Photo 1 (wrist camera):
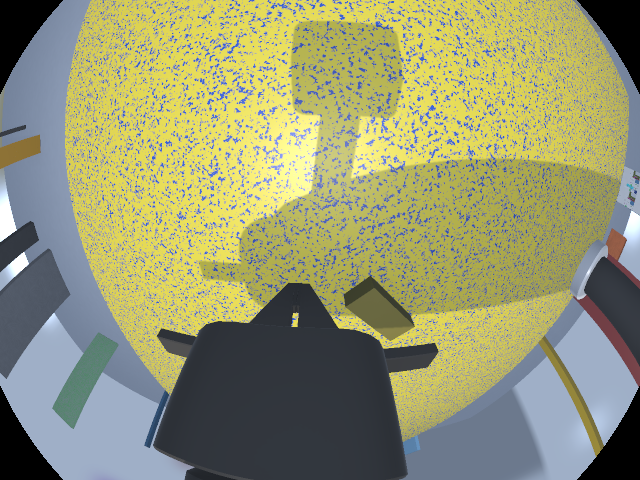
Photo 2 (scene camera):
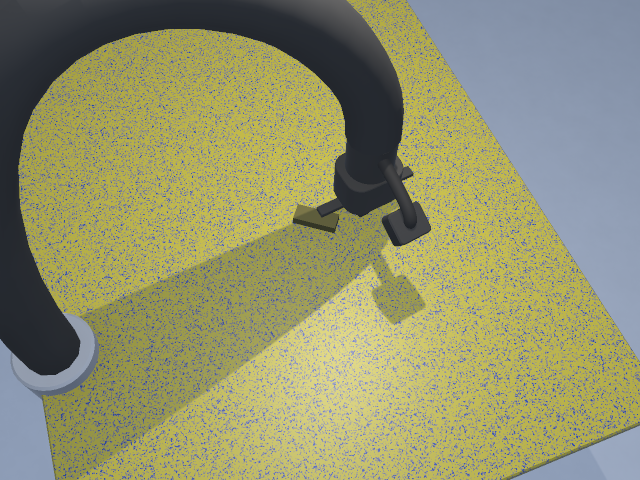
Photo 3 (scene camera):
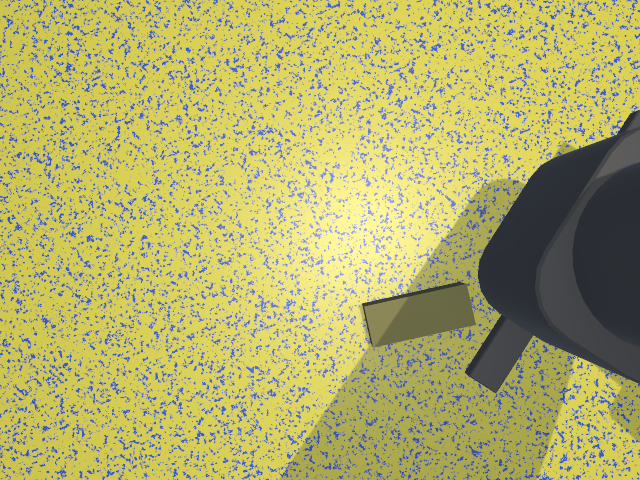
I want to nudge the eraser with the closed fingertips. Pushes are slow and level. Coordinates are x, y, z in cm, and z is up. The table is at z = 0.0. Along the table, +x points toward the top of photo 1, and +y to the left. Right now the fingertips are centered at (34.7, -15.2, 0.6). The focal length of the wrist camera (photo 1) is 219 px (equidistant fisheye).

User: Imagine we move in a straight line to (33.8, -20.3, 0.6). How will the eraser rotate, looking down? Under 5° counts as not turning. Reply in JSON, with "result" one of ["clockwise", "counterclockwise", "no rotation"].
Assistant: {"result": "clockwise"}

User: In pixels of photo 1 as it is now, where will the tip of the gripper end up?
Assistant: (381, 295)

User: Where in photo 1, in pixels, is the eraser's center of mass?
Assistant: (381, 312)
